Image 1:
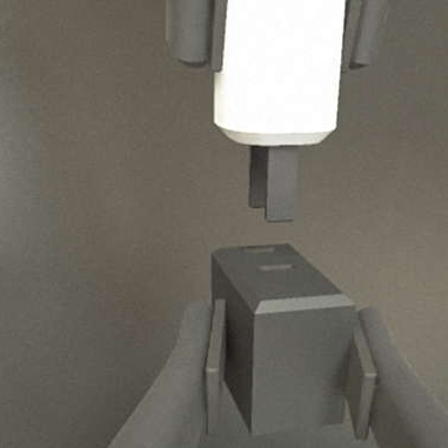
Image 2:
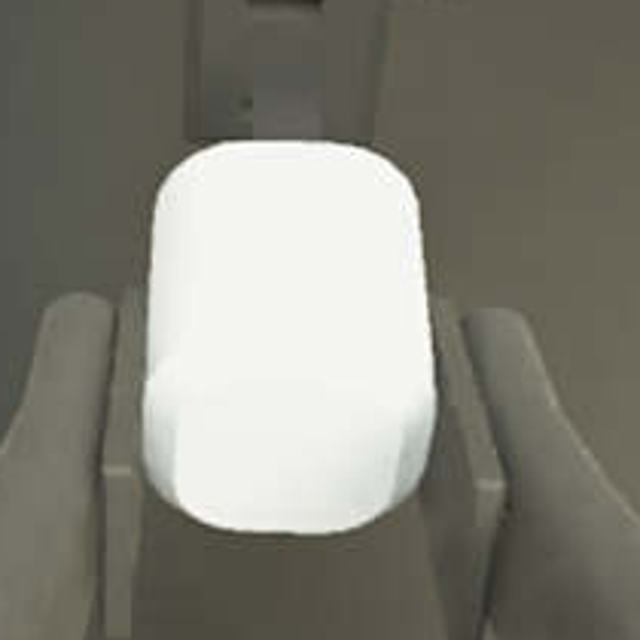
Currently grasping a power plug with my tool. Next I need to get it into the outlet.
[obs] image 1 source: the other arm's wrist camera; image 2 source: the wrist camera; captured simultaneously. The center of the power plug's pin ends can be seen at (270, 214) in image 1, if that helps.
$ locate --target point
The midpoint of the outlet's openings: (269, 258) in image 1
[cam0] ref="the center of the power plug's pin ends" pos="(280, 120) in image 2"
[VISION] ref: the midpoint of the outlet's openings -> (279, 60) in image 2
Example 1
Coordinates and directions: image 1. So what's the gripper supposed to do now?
It's lined up and straight, so slide it straight in.

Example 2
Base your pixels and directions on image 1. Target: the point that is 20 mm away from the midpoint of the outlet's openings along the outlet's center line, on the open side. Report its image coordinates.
(272, 170)

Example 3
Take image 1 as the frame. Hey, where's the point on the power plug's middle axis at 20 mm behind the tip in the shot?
(274, 119)

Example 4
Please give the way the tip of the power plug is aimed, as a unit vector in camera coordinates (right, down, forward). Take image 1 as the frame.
[-0.02, 0.90, 0.44]

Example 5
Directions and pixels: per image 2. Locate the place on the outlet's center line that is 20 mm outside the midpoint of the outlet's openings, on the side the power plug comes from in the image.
(281, 181)

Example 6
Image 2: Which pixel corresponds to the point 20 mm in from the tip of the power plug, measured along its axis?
(283, 252)

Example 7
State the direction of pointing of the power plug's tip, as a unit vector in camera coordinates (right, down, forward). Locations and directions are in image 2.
[0.05, -0.74, 0.67]

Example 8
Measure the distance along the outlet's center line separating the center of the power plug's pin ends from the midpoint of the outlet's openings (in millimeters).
10.3 mm

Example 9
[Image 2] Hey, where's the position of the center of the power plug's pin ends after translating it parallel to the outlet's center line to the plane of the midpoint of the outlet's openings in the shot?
(279, 60)

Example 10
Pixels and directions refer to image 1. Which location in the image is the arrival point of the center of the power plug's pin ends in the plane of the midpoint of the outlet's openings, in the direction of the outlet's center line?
(269, 258)
